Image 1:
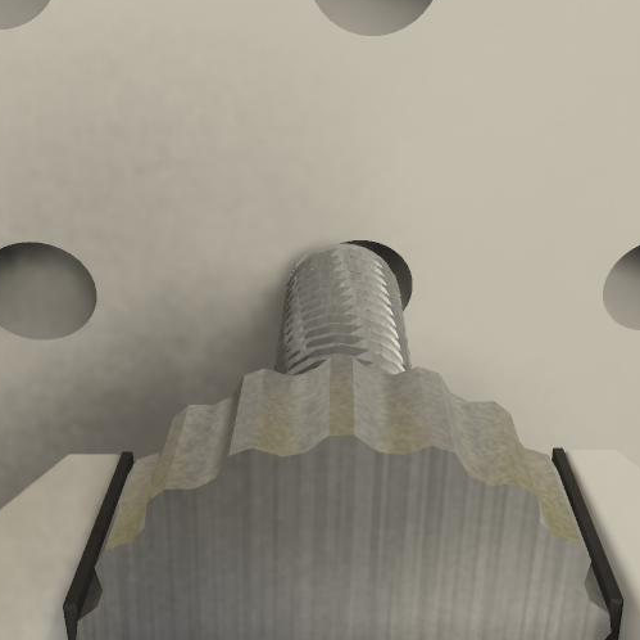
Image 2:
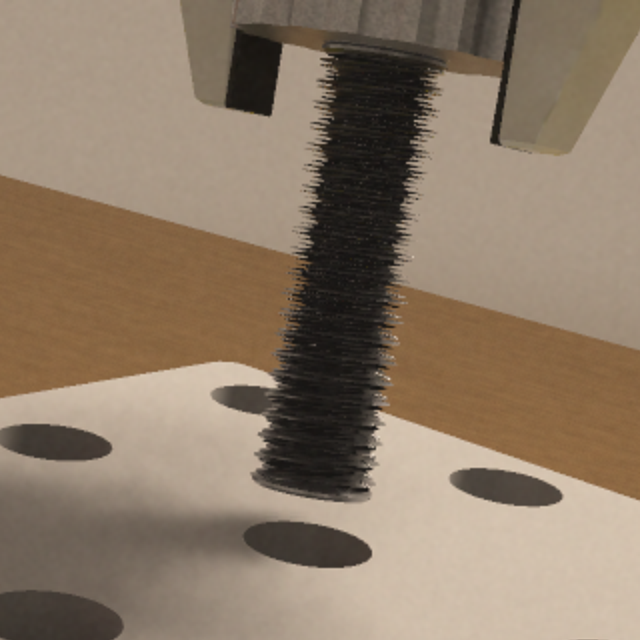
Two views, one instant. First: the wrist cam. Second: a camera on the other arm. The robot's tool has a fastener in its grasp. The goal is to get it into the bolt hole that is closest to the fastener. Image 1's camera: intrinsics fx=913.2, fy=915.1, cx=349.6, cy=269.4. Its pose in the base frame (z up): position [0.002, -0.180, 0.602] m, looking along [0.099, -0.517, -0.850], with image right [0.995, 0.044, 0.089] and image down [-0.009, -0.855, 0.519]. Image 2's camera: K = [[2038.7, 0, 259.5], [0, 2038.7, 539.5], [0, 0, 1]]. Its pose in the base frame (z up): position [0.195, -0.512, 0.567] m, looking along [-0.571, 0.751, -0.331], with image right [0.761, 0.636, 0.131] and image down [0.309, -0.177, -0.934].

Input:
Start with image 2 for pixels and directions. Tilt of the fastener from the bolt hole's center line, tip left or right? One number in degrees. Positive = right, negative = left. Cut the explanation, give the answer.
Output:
-1
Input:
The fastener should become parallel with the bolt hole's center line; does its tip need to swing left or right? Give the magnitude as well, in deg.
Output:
Right, 1 deg
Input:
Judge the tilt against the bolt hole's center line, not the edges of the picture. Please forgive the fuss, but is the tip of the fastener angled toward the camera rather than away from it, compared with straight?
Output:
Yes
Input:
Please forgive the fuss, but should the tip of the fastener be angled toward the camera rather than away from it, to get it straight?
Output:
No
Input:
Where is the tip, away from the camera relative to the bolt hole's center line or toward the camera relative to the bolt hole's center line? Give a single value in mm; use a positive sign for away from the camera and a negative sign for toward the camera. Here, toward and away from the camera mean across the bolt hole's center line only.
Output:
4.9
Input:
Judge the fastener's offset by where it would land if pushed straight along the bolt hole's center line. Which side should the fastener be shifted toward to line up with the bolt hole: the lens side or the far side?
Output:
the lens side
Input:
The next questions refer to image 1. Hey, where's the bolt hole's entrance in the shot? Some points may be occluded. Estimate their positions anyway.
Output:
(357, 289)
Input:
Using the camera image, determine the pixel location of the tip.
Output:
(342, 294)
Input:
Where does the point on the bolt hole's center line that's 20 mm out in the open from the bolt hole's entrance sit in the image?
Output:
(368, 355)
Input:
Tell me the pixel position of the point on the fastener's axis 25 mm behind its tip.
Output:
(342, 363)
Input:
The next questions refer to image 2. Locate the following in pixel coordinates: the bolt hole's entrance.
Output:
(307, 544)
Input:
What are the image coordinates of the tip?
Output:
(311, 490)
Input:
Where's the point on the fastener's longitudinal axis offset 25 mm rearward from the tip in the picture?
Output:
(337, 332)
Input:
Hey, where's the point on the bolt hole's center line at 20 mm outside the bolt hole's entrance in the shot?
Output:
(325, 421)
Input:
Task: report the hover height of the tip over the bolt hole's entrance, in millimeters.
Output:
7.2 mm
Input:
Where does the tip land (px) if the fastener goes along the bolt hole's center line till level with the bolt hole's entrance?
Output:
(304, 533)
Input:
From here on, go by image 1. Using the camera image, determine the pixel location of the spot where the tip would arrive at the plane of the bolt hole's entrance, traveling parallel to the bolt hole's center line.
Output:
(339, 272)
